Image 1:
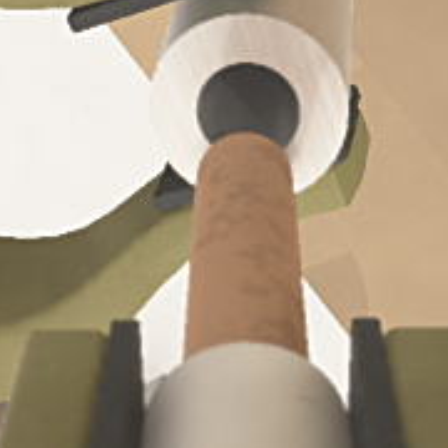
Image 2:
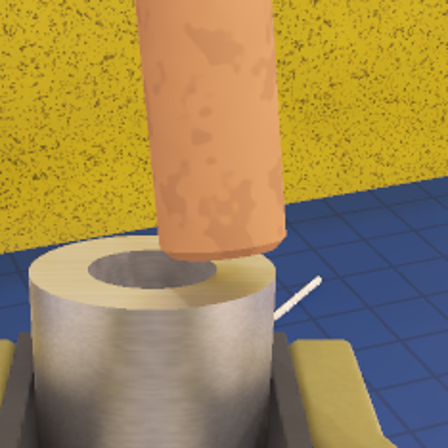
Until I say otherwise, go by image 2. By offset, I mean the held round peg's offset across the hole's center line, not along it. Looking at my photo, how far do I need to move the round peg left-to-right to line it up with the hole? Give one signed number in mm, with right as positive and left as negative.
-5.8 mm
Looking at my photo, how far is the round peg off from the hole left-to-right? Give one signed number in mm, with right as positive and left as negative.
+5.8 mm
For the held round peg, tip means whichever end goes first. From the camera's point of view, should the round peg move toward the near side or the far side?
Toward the far side.
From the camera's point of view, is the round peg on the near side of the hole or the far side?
The near side.
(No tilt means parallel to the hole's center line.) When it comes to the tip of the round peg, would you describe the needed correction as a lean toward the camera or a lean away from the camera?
Away
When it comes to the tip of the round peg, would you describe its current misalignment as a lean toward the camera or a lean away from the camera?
Toward
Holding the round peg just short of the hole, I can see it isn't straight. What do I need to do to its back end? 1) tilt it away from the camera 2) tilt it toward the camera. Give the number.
2
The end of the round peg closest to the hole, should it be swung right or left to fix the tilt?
It should be swung left.
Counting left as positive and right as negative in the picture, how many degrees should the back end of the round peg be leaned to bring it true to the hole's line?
-6°
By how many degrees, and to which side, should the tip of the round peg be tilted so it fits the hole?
6° to the left
